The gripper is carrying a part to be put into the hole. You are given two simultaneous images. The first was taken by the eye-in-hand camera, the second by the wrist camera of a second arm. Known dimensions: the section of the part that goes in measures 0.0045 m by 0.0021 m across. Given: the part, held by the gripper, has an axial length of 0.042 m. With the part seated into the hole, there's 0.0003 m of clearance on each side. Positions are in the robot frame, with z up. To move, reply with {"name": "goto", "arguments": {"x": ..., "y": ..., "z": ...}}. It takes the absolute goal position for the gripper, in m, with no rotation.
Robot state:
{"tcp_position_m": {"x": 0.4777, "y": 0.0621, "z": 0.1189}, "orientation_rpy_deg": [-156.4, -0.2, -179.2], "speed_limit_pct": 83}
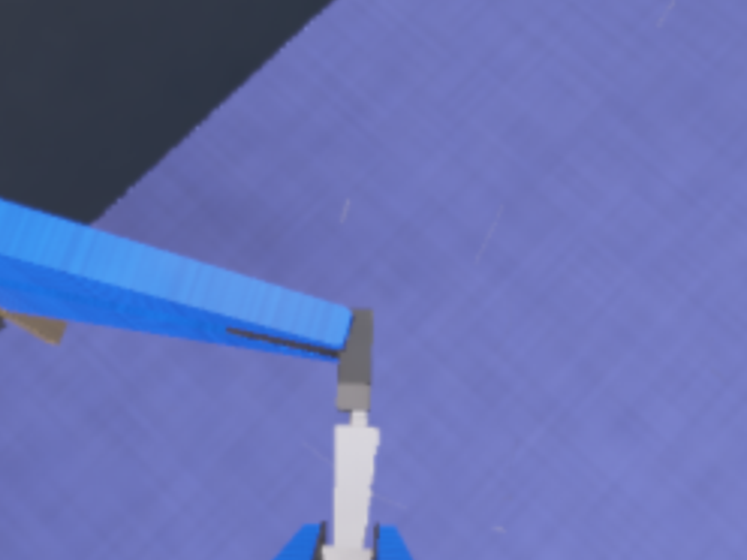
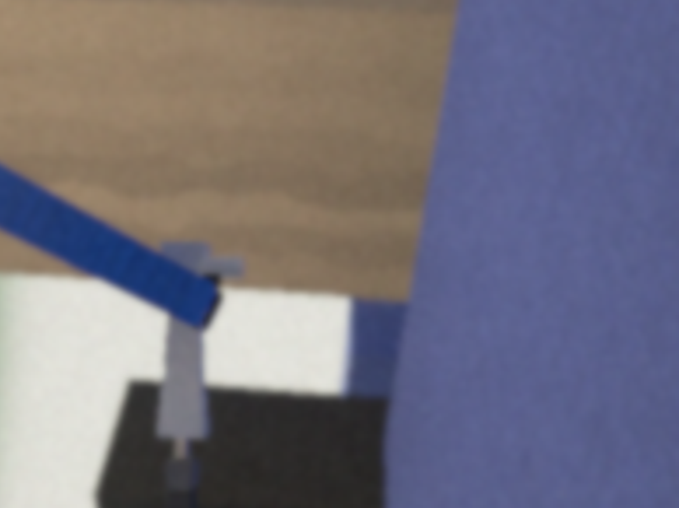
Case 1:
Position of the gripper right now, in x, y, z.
{"x": 0.4777, "y": 0.0621, "z": 0.1189}
